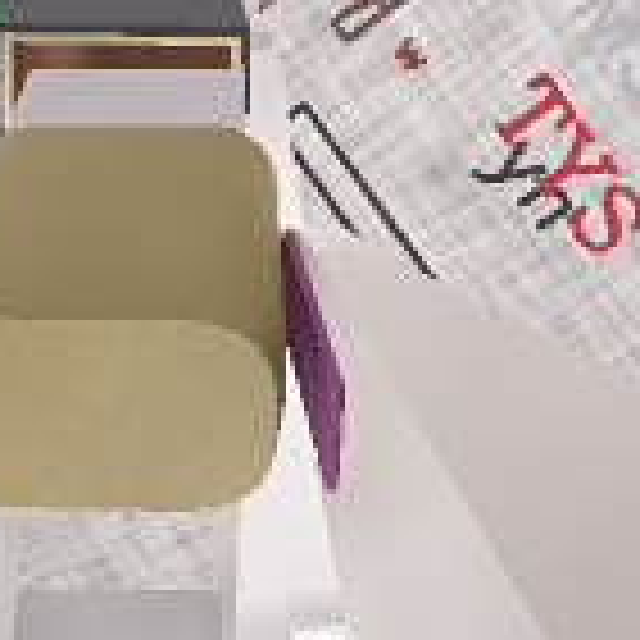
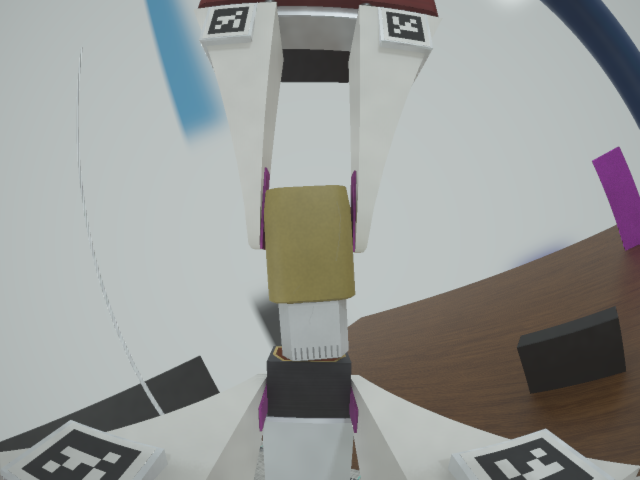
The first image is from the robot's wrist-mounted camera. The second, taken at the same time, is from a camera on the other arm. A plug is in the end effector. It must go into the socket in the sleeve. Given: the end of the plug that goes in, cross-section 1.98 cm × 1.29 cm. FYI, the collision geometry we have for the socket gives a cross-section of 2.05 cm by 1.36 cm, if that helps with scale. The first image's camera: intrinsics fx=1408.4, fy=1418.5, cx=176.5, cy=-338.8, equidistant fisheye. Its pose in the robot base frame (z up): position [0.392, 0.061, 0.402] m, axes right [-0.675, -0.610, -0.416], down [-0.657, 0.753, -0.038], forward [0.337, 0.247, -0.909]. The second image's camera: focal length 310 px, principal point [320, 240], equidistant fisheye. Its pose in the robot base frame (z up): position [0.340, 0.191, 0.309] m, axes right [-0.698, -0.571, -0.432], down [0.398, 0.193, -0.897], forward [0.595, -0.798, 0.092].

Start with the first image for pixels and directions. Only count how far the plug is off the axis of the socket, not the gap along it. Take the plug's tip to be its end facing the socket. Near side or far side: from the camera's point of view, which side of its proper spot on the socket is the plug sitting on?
Far side
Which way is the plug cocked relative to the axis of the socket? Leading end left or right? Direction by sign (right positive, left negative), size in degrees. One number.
5
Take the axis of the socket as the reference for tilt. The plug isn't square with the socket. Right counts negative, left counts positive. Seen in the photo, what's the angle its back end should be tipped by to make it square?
-5°
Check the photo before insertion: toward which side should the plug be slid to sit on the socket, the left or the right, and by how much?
The left, 1.9 mm
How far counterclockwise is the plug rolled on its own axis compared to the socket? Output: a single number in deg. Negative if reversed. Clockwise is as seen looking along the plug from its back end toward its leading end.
3
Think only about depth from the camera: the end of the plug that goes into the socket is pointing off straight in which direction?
Toward the camera
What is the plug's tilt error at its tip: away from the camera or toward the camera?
The tip is off by 3° toward the camera.
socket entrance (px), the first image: [120, 113]
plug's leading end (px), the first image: [140, 132]
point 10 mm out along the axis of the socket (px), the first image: [120, 149]
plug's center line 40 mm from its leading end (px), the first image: [99, 350]
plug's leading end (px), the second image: [315, 352]
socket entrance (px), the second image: [309, 354]
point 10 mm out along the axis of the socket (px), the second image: [309, 322]
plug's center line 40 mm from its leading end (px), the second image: [307, 220]
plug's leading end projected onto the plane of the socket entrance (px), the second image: [315, 355]
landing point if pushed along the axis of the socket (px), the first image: [140, 129]
